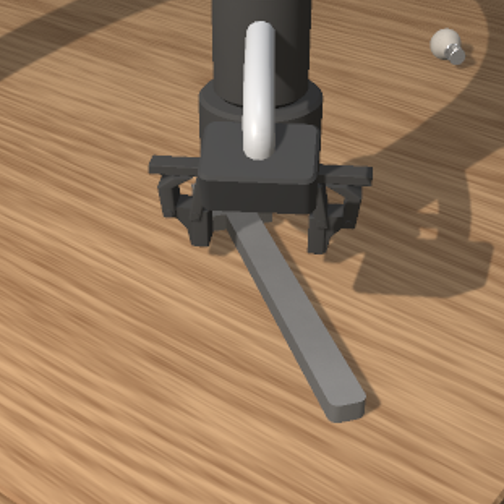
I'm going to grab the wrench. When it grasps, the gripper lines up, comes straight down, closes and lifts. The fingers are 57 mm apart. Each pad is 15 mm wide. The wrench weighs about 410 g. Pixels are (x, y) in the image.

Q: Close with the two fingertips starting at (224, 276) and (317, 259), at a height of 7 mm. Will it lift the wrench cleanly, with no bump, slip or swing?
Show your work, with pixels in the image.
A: Way in: clear.
The fingers overlap it by 4 mm from their tips.
Width at the pads: 18 mm
Once gripped, the pads press on it head-on.
Weight: about 410 g
Center of mass: (269, 270), 1 mm horizontally from the middle of where it's gripped
The pads can hold that.
Answer: Yes.
